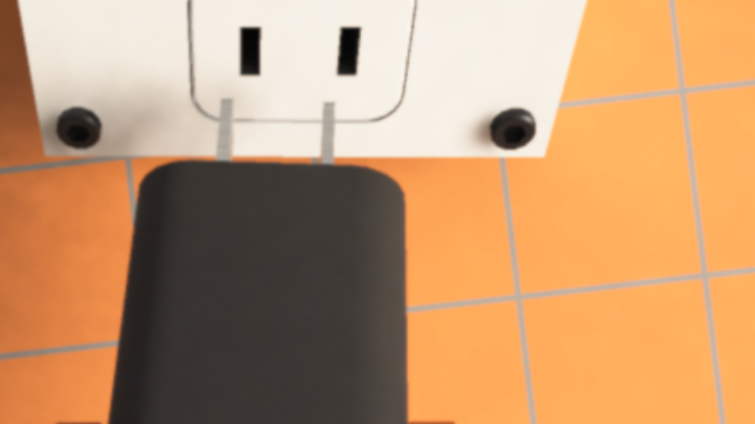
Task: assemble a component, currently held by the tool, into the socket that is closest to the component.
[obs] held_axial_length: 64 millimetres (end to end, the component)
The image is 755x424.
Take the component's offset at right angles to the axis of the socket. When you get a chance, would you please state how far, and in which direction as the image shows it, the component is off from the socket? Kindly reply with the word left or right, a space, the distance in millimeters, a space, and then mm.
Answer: left 3 mm
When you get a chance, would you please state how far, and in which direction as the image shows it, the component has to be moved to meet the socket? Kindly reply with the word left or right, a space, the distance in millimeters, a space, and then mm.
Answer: right 3 mm
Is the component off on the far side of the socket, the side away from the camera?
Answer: Yes
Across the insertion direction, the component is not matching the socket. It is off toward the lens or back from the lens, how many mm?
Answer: Back from the lens, 3 mm.
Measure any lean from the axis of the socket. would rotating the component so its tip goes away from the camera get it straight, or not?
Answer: yes
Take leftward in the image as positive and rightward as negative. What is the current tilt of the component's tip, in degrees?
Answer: -3°
